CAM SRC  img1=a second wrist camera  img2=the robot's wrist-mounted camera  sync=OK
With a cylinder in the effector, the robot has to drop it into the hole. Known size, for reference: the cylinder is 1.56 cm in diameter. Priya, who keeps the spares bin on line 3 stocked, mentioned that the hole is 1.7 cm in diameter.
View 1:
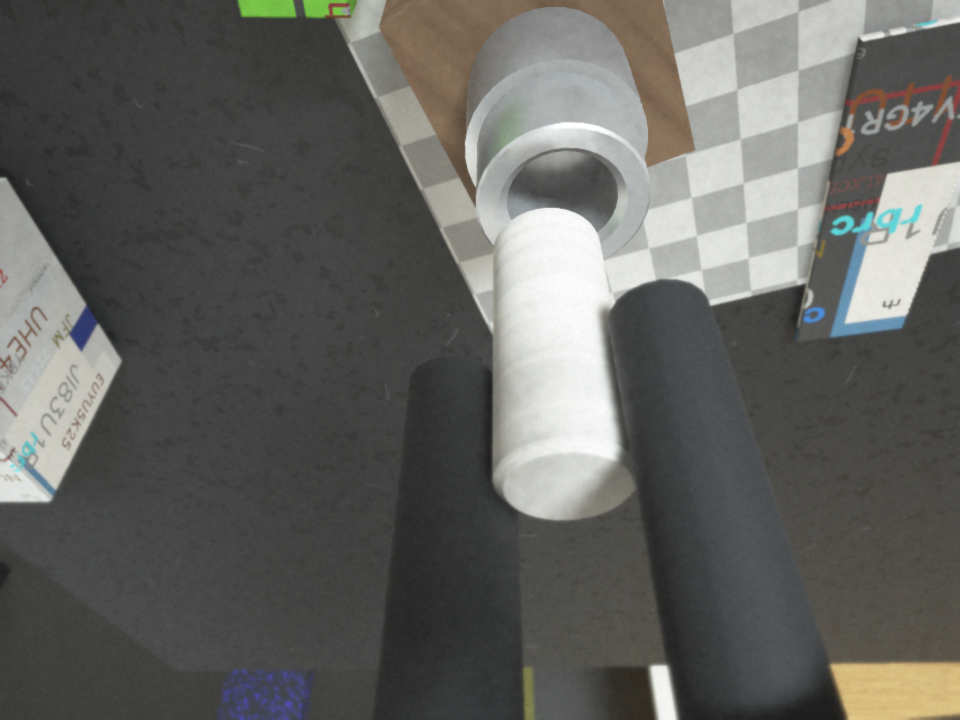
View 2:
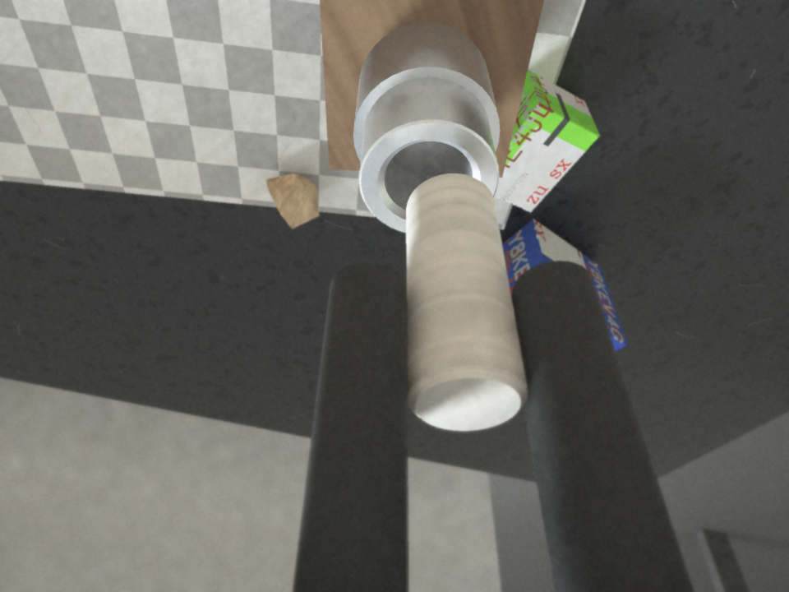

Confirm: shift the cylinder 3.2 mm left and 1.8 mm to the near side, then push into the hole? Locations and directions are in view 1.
Not yet. That move goes the wrong way. Shift the cylinder 3.2 mm right and 1.8 mm to the near side. Then slide it straight in.
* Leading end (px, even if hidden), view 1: (545, 248)
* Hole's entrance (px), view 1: (562, 206)
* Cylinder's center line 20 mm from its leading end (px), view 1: (554, 347)
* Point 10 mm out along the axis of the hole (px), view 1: (568, 247)
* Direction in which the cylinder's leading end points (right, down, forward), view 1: [0.01, -0.74, 0.67]
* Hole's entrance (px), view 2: (428, 184)
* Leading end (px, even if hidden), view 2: (449, 206)
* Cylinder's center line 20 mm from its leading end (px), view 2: (457, 289)
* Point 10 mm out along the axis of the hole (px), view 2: (430, 218)
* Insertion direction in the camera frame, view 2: [0.01, -0.75, 0.67]
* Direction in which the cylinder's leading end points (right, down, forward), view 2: [0.01, -0.75, 0.66]
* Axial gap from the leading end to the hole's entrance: 7.4 mm
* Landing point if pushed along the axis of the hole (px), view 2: (447, 181)
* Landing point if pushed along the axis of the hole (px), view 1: (543, 218)

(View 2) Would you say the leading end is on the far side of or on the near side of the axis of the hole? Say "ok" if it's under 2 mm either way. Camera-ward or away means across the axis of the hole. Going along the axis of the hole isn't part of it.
ok

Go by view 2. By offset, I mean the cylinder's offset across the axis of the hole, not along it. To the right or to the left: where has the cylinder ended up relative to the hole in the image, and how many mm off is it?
To the right, 3.6 mm
